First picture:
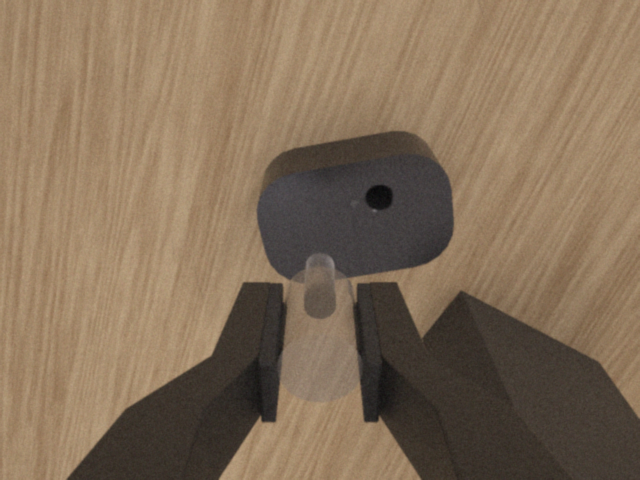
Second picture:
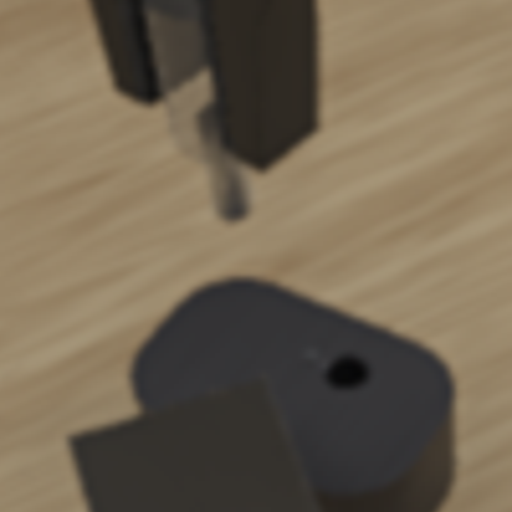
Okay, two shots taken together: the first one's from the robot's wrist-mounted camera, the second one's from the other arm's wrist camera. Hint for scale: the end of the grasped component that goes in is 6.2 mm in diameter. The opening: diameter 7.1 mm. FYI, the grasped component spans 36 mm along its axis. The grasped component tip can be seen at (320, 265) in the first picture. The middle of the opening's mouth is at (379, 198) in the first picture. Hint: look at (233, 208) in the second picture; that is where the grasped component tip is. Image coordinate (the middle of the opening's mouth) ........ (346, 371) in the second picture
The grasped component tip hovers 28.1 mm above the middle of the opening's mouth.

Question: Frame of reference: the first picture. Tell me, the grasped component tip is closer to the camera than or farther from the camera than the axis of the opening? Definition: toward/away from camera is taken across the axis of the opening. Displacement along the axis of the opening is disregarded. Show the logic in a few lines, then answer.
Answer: The first picture: leading end at (320, 265), opening at (379, 198)
The second picture: leading end at (233, 208), opening at (346, 371)
Let g be the gap along the axis, d the offset away from the first picture's camera, and s the offset to the right in the first picture
s ≈ -16.4 mm
In the first picture it looks 10.3 mm out along the axis: 0.41 g + 0.91 d + 0.13 s = 10.3
In the second picture it looks 25.3 mm out along the axis: 0.66 g - 0.6 d - 0.45 s = 25.3
Solving: g = 28.1 mm, d = 1.0 mm
=> Farther
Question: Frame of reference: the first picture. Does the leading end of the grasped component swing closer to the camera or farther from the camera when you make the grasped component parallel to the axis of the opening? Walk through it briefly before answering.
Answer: If it were straight, the grasped component would be seen about 30° from end-on
It's seen about 28° from end-on
Its back end leans 30 - 28 = 2° closer to the camera, so its leading end points farther from the camera
=> Closer
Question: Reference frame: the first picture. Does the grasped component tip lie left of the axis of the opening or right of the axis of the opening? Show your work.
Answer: Leading end at (320, 265), opening at (379, 198)
Gap along the axis ≈ 28.1 mm
Pushed straight in, it lands at (318, 212)
Its miss has a component of 62.6 px left
Scale that way ≈ 3.83 px/mm
Offset = 62.6 / 3.83 = 16.3 mm
=> Left
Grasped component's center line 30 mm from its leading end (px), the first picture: (320, 348)
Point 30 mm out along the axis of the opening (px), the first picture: (395, 253)
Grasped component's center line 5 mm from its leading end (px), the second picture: (229, 181)
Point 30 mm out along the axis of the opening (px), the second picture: (330, 231)
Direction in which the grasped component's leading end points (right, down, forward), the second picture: [0.03, 0.56, 0.83]
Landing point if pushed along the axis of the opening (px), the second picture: (258, 339)
